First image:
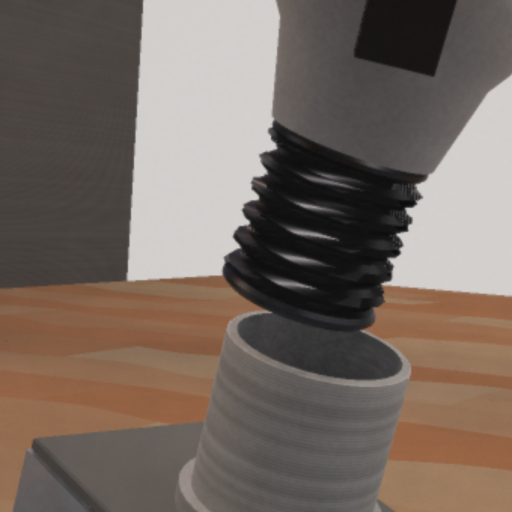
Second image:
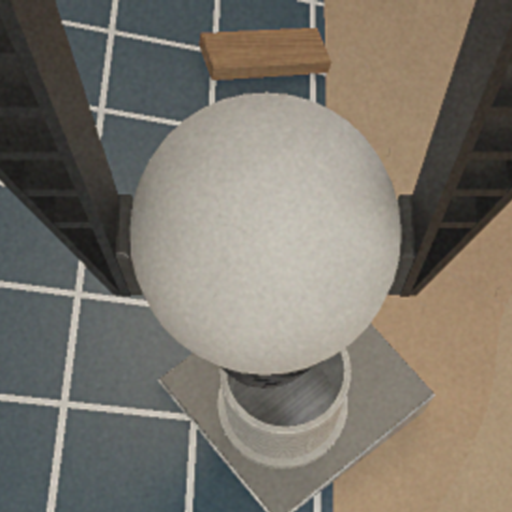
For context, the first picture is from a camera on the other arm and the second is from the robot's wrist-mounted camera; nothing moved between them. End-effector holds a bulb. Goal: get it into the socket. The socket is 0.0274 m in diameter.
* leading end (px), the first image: (297, 298)
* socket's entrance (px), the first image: (320, 344)
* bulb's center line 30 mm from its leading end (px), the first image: (362, 117)
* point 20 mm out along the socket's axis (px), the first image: (349, 227)
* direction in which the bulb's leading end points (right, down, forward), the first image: [-0.33, 0.92, 0.18]
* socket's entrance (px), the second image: (285, 369)
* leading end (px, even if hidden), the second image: (264, 334)
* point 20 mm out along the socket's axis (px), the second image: (287, 338)
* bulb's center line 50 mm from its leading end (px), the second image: (265, 248)
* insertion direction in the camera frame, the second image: [0.00, 0.21, 0.98]
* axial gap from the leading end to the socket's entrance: 8 mm
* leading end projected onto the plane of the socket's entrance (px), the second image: (264, 347)
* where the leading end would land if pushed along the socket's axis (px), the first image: (285, 347)
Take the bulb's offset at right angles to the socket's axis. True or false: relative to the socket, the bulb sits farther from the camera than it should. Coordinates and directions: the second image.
True
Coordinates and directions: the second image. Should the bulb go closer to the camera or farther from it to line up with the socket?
Closer
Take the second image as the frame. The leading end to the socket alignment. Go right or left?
right
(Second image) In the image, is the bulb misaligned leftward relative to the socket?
Yes
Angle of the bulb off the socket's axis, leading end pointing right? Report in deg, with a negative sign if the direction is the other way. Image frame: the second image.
0
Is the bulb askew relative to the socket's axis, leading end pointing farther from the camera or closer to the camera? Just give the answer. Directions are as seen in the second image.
farther
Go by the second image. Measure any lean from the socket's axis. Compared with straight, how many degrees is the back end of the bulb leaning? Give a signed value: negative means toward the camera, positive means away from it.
-6°
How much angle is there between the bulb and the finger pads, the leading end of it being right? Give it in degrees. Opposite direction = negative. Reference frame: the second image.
0
